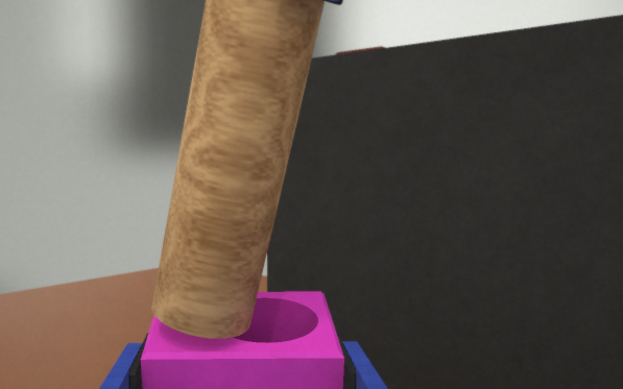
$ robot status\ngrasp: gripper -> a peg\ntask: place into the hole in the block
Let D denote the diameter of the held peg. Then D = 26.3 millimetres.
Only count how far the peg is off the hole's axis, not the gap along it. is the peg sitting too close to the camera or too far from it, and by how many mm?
too close to the camera, 6.5 mm
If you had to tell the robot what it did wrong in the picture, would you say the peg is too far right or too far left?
I'd say it's too far left.
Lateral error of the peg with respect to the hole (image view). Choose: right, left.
Left
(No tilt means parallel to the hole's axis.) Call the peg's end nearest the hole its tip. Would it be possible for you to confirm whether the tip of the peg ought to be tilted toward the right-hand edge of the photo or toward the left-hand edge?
It ought to be tilted toward the right-hand edge.
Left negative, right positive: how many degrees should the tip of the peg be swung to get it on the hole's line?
12°
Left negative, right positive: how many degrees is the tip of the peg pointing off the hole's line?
-12°
